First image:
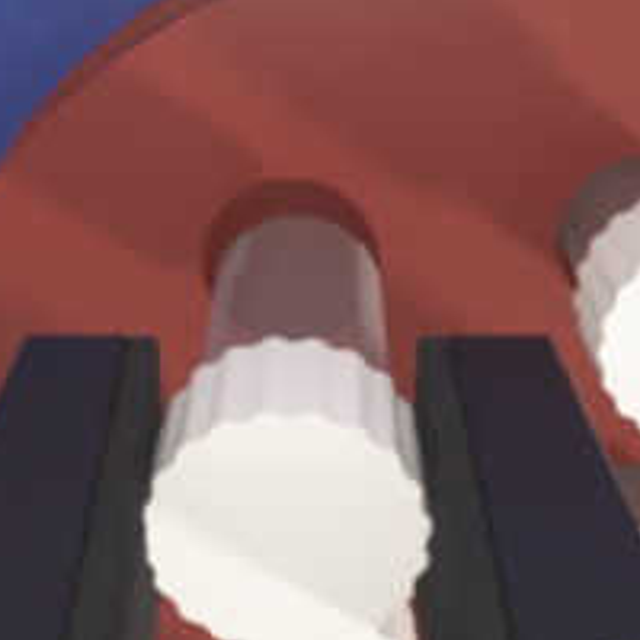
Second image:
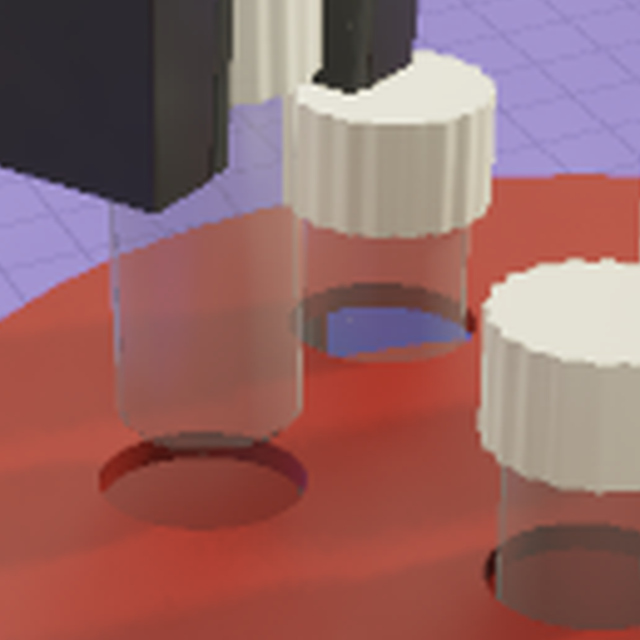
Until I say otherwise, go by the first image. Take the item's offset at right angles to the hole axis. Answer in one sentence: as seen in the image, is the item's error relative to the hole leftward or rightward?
Its error is rightward.
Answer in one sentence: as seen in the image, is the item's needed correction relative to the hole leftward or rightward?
Its needed correction is leftward.
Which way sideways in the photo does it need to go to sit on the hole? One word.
left
